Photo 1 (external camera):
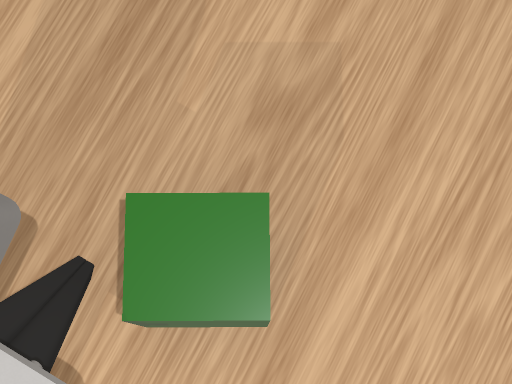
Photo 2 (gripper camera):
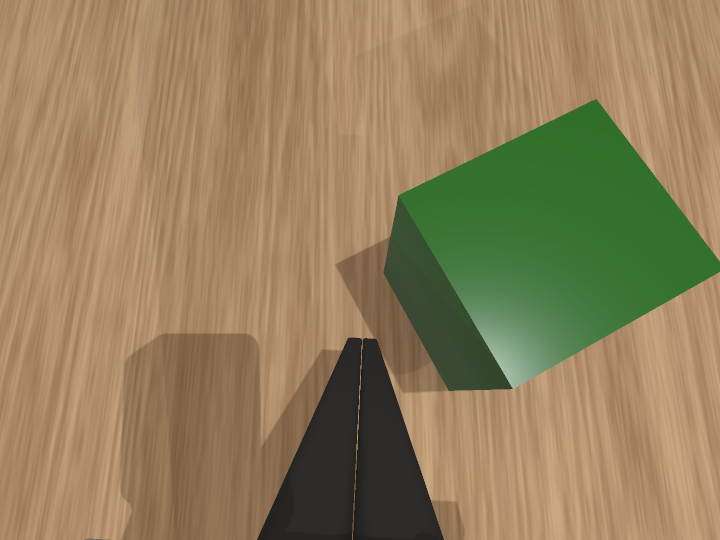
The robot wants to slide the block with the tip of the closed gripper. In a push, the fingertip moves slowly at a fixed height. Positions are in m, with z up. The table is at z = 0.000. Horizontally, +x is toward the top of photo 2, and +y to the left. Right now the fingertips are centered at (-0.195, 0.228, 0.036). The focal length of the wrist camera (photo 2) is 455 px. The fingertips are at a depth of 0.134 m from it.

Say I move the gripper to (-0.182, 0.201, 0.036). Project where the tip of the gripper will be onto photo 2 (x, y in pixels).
(452, 304)

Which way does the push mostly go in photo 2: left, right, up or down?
right

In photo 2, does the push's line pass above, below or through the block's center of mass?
Through it

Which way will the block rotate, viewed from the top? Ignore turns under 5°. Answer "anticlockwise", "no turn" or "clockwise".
no turn
